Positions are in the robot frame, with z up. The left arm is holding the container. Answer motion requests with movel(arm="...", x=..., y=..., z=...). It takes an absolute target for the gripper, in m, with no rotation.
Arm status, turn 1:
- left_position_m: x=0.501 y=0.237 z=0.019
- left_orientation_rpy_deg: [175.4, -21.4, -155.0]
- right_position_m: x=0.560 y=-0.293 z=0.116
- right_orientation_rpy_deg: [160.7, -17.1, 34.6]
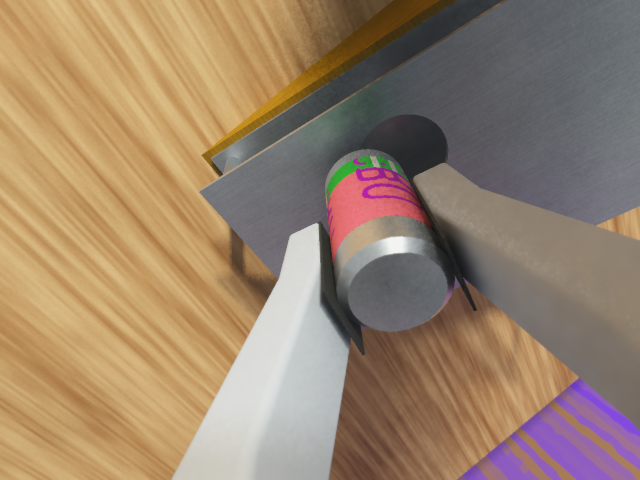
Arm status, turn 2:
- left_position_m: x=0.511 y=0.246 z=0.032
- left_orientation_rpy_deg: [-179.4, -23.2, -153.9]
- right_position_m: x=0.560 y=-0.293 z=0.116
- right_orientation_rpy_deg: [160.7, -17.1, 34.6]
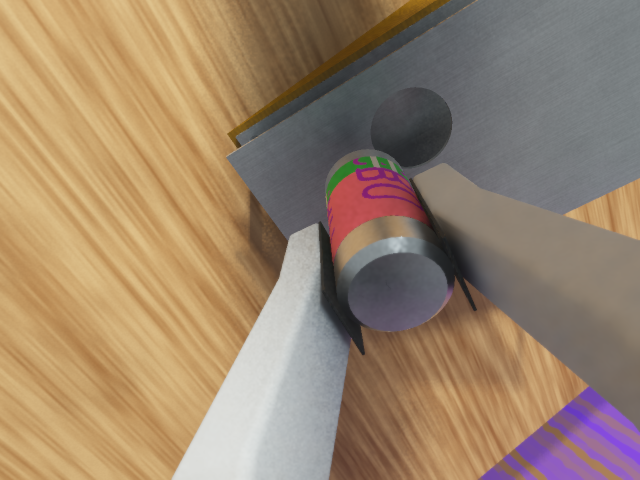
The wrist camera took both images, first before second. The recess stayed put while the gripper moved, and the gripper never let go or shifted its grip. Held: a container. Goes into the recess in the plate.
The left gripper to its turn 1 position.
movel(arm="left", x=0.501, y=0.237, z=0.019)

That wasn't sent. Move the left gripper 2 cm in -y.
movel(arm="left", x=0.511, y=0.226, z=0.032)
